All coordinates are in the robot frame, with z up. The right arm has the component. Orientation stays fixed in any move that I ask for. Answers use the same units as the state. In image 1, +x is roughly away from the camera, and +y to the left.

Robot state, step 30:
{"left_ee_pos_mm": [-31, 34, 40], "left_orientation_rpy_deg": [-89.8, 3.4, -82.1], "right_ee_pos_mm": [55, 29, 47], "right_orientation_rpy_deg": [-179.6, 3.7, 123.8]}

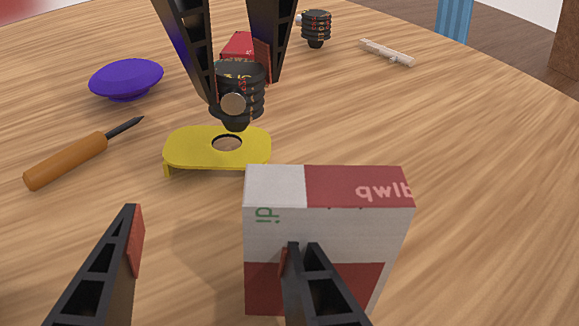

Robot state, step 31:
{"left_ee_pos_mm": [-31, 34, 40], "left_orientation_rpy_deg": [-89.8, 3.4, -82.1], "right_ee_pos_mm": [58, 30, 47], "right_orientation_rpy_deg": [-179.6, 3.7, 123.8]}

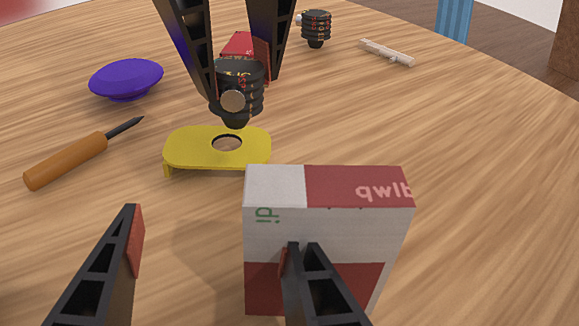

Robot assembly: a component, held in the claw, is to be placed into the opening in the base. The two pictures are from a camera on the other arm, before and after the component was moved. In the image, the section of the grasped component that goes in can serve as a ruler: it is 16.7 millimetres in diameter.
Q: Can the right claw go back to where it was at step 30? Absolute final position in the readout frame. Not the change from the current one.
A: [55, 29, 47]

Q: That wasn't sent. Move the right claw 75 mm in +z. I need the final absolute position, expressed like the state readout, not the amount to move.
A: [58, 30, 122]
